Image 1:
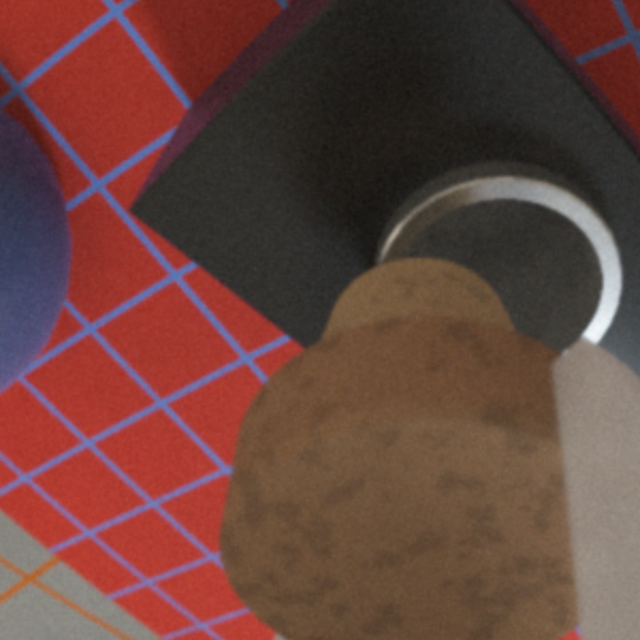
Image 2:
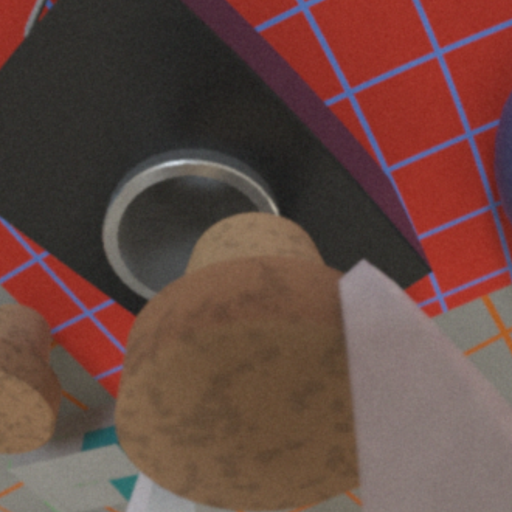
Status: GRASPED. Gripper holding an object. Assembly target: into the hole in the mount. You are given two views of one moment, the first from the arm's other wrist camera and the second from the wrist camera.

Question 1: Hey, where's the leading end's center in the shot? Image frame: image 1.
[418, 335]
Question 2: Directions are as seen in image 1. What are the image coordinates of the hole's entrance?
[500, 292]
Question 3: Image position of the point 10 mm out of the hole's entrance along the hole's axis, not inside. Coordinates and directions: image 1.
[508, 331]
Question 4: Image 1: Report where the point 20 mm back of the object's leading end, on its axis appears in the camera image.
[423, 433]
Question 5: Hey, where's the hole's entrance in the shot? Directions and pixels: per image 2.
[192, 242]
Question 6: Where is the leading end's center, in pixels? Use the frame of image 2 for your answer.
[254, 267]
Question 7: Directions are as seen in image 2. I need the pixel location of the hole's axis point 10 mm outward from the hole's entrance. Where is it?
[190, 271]
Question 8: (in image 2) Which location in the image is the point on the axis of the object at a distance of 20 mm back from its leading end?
[259, 338]
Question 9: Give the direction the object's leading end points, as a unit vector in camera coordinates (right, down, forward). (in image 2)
[0.01, -0.68, 0.74]
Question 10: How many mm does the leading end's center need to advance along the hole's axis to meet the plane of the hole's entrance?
9.9 mm
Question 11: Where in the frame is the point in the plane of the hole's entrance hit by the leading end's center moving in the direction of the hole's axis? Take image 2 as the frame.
[252, 239]
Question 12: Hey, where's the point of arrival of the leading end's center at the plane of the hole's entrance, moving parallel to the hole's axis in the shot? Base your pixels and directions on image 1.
[416, 296]
